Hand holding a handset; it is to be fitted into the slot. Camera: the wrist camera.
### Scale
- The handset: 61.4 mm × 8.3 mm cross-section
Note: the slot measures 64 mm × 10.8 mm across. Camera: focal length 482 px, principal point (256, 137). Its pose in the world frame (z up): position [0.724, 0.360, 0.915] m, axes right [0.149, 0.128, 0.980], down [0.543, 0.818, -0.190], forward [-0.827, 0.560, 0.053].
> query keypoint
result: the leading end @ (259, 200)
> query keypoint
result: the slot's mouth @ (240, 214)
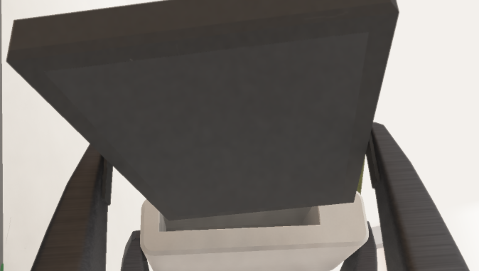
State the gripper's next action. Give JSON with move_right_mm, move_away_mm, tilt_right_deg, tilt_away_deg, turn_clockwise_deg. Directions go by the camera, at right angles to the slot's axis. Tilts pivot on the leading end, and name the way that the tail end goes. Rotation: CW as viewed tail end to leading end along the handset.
{"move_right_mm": -5.6, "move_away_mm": 4.1, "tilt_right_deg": 11, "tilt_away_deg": 4, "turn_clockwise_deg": 0}
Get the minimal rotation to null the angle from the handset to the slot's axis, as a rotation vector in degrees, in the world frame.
[-10, -6, 1]
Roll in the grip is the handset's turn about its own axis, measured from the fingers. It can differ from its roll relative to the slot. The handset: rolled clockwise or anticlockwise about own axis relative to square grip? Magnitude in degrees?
0°
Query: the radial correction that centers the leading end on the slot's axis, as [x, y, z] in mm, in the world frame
[-4.9, -3.5, -3.4]
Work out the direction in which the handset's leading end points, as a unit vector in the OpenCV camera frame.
[0.11, 0.42, 0.90]
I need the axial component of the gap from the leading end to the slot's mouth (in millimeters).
33.3
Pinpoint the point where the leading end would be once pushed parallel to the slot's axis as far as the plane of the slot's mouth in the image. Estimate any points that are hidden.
(251, 227)
